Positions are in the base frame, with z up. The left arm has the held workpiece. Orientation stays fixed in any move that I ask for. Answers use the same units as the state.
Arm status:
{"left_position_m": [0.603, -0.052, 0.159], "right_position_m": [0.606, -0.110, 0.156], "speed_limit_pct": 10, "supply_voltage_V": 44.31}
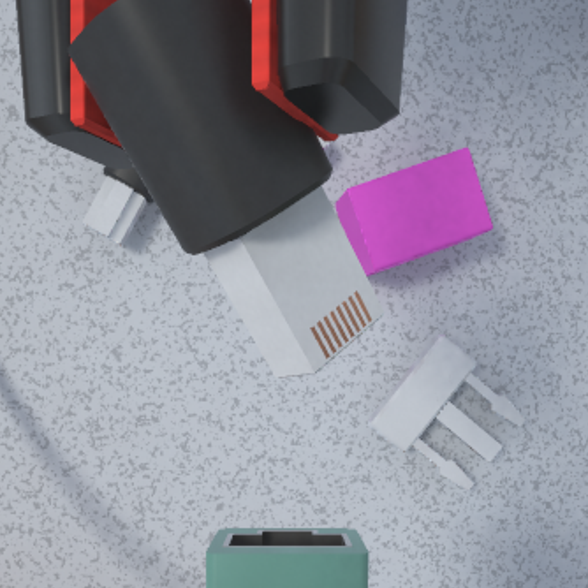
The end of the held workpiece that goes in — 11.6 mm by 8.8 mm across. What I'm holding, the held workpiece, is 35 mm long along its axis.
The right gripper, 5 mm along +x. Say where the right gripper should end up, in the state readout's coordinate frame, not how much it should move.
[0.611, -0.110, 0.156]
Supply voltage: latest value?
44.31 V
